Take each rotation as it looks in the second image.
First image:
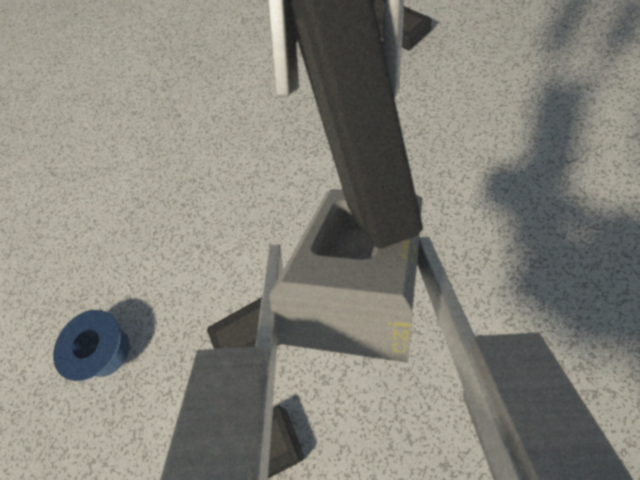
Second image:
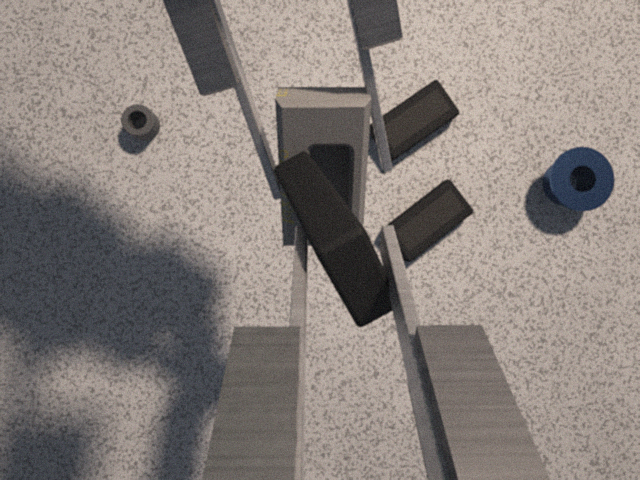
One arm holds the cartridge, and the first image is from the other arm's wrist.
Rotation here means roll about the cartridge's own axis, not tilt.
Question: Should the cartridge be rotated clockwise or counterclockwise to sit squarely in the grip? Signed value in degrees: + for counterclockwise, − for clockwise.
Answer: -24.7
